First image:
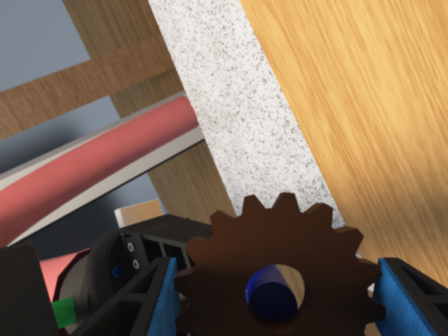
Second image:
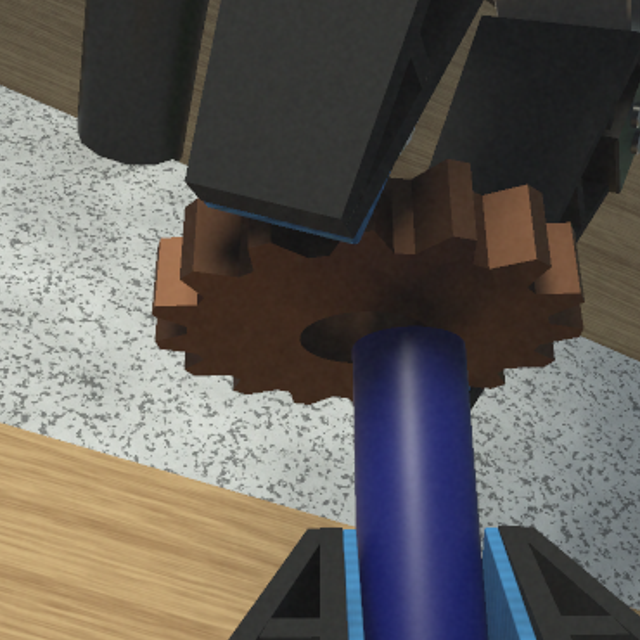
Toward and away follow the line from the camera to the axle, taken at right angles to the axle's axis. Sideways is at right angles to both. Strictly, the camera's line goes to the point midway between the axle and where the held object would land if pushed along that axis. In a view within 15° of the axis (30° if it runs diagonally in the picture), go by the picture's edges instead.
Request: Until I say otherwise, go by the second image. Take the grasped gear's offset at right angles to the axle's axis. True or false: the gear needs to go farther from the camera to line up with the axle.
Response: False
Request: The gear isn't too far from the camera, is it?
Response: Yes, it is.
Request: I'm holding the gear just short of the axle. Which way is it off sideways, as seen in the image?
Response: Left.
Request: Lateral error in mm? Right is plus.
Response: -5.0 mm
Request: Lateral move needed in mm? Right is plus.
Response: 5.0 mm
